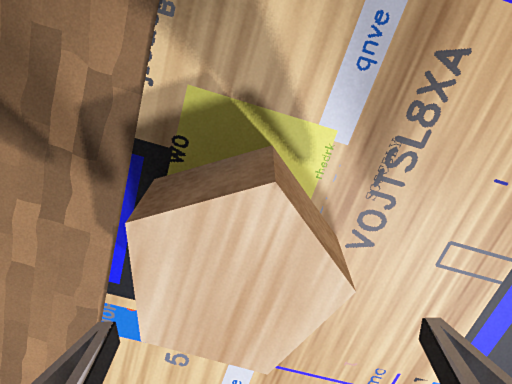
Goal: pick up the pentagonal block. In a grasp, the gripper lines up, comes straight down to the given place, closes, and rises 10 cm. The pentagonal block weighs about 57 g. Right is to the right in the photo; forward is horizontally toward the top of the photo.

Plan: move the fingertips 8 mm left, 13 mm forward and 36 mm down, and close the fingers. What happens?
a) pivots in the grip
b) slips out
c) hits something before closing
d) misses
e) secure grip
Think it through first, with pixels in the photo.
Open fingertips: (126, 222) and (363, 218)
Their height above the table: 10 mm
Way in: clear.
The fingers overlap it by 22 mm from their tips.
Width at the pads: 58 mm
Once gripped, the pads press on it about 20° from head-on.
Weight: about 57 g
Center of mass: (236, 258), 11 mm horizontally from the middle of where it's gripped
The pads can hold that.
Answer: e
